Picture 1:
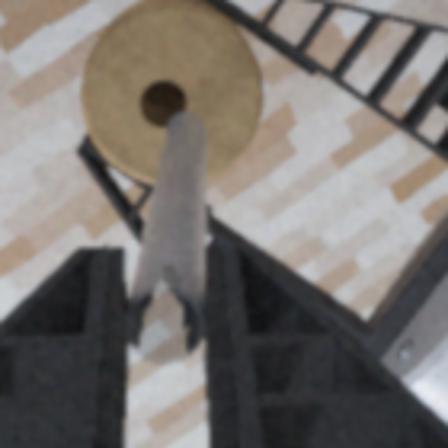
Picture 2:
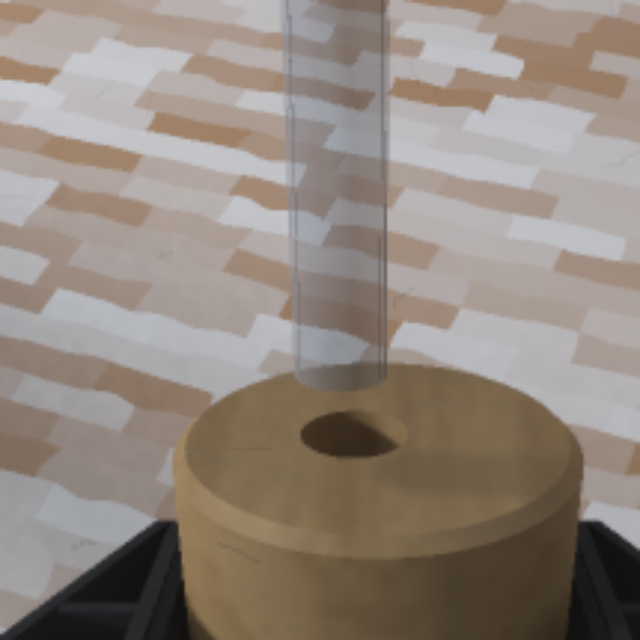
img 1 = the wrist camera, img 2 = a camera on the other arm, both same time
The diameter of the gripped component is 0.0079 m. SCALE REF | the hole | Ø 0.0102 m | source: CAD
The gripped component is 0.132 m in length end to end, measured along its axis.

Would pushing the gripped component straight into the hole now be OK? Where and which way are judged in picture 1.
No. Move the gripped component 0.47 cm to the left and 0.43 cm toward the top of the picture. Then guide it straight in.
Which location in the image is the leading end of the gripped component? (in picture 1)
(186, 131)
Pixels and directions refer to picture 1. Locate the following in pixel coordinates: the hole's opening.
(163, 104)
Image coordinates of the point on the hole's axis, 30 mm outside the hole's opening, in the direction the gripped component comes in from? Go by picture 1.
(162, 126)
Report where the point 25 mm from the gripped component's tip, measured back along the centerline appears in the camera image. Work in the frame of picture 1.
(184, 151)
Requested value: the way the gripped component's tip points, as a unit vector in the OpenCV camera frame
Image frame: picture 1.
[0.03, -0.24, 0.97]
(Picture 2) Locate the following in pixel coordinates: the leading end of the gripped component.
(340, 374)
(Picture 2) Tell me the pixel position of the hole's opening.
(354, 433)
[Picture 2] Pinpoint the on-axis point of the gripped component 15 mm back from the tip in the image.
(337, 198)
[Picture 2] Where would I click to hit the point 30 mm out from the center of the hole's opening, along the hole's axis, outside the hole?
(350, 103)
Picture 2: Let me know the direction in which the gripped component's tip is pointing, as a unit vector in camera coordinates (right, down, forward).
[0.00, 0.88, 0.47]
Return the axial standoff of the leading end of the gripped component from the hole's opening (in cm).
0.88
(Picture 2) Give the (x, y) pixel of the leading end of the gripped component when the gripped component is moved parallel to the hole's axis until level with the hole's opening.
(342, 464)
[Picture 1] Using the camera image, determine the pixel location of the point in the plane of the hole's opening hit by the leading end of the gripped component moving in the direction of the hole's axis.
(186, 124)
